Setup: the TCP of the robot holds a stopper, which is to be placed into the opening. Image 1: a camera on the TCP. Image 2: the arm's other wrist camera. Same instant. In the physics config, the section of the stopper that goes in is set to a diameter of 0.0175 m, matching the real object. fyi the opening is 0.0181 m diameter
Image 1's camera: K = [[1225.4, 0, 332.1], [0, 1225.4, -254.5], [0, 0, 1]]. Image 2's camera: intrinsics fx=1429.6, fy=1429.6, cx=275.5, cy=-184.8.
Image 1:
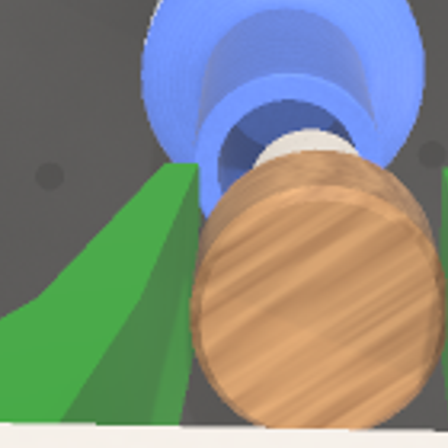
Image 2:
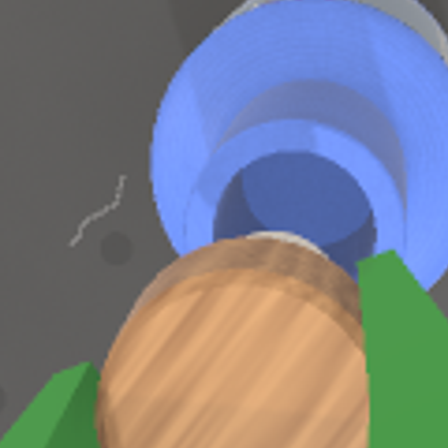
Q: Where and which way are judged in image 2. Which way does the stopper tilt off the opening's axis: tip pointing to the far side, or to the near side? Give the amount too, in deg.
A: 1 degree to the near side
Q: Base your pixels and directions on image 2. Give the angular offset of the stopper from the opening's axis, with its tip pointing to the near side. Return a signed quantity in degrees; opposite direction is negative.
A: +1
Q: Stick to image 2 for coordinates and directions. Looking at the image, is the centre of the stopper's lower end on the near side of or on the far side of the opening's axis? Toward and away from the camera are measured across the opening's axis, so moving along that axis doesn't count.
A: Far side
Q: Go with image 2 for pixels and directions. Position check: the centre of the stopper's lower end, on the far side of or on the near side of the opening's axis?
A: Far side
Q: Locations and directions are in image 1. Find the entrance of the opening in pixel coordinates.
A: [287, 168]
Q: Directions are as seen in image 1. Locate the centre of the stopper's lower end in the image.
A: [309, 189]
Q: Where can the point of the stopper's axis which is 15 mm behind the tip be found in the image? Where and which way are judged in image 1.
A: [314, 247]
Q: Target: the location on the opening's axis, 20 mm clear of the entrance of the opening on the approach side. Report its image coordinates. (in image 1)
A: [291, 242]
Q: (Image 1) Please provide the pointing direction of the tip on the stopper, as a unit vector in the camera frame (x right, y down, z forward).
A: [-0.06, -0.04, 1.00]
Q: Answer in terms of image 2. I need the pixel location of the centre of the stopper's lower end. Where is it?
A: [274, 302]
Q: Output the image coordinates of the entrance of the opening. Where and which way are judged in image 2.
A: [294, 233]
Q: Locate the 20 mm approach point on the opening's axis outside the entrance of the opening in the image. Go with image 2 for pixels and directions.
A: [278, 287]
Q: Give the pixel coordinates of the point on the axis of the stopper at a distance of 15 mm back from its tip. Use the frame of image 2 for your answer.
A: [260, 357]
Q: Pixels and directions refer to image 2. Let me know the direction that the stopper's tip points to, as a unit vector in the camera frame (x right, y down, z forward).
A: [0.08, 0.01, 1.00]
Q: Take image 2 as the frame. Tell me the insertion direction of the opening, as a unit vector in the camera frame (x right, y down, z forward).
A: [0.09, 0.03, 1.00]
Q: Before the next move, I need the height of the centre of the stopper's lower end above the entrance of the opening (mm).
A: 13.1
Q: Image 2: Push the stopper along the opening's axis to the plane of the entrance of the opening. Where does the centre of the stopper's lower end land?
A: [284, 265]
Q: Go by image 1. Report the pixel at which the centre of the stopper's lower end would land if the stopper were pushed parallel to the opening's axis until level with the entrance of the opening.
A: [305, 145]
